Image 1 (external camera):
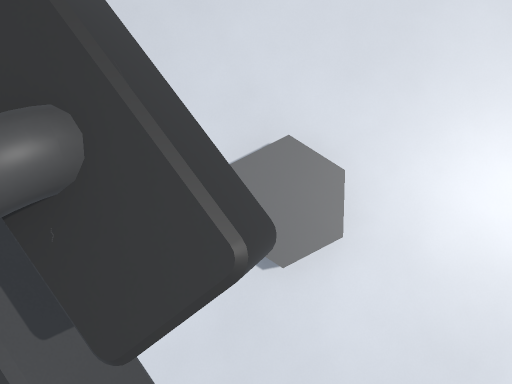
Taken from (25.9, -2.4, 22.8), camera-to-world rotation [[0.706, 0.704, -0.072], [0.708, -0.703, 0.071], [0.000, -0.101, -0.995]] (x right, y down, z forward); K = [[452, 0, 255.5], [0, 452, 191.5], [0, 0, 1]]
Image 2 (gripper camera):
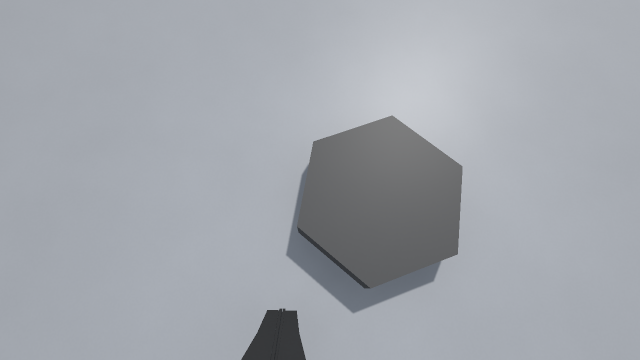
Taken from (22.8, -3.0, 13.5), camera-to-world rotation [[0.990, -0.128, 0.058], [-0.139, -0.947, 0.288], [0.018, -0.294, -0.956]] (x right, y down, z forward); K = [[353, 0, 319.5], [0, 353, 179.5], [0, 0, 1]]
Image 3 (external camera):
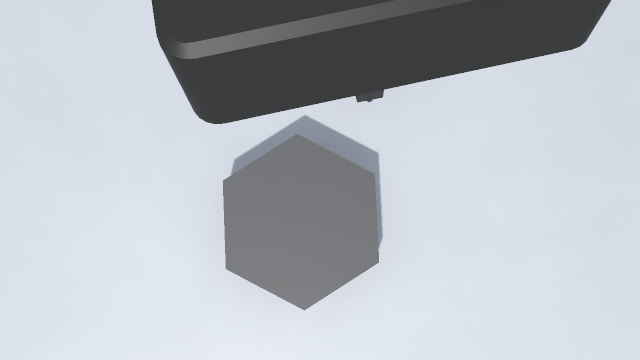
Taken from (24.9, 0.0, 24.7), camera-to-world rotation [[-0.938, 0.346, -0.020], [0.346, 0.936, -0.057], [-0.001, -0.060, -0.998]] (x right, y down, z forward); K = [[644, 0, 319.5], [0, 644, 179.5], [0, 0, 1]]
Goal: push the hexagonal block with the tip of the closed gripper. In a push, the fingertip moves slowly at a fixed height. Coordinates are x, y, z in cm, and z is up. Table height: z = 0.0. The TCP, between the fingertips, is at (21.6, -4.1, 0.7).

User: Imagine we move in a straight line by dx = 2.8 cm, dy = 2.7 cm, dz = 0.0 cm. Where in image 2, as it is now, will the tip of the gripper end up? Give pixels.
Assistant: (350, 235)

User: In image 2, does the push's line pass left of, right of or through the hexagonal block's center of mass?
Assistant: Through it

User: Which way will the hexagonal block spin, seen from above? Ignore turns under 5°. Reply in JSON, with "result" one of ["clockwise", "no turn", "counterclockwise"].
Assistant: {"result": "no turn"}
